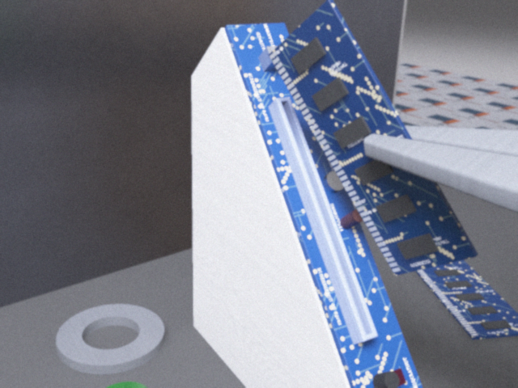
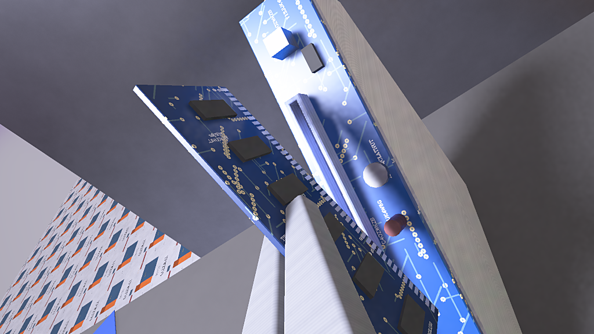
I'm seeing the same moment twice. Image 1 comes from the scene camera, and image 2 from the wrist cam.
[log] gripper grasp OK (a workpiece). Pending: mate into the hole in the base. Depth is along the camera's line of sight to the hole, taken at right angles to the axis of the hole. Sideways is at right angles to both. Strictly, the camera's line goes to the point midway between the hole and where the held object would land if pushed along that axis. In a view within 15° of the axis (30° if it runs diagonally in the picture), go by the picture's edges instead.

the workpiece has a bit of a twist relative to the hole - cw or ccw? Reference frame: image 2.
ccw
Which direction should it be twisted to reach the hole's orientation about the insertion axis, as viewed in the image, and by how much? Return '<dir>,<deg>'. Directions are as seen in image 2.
clockwise,17
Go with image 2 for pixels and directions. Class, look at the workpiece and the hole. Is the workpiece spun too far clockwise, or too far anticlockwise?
anticlockwise
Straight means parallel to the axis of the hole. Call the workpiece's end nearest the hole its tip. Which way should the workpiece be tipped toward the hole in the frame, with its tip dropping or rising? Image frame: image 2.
dropping
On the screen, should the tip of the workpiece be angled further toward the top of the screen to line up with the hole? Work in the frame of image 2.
No
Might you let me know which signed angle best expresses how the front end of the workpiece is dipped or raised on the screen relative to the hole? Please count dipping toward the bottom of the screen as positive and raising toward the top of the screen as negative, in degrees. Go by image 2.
-6°
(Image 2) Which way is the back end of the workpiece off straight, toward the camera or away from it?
Toward the camera, by 2°.
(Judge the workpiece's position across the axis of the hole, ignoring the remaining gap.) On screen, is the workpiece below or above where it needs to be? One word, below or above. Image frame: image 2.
above
